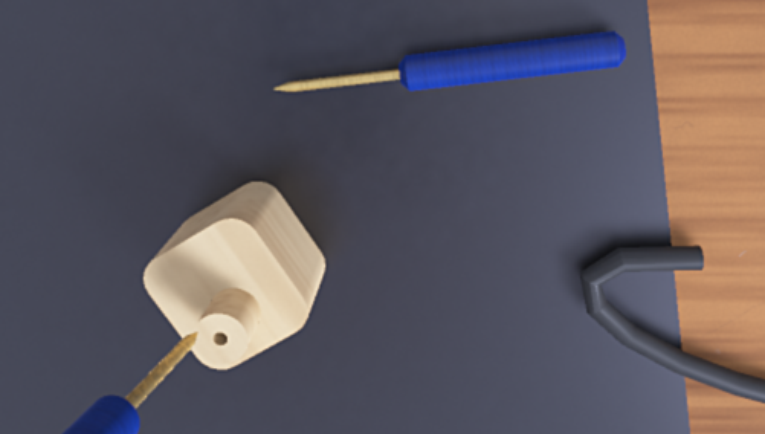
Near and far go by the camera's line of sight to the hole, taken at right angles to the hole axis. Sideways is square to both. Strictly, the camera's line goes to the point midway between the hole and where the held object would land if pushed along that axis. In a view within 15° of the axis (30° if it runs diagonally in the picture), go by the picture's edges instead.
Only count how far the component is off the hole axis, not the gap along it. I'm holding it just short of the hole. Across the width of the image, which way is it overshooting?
To the left.
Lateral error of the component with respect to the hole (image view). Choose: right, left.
Left
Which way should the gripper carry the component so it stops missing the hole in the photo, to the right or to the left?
It should carry it to the right.
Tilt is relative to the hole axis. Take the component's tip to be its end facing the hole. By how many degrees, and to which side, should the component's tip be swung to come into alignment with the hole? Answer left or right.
7 degrees, left
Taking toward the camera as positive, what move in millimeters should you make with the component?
-7.1 mm
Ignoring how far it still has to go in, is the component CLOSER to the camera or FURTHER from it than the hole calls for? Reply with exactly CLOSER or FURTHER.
CLOSER
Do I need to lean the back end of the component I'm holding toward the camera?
No.
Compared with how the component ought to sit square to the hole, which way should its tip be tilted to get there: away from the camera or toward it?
Toward it
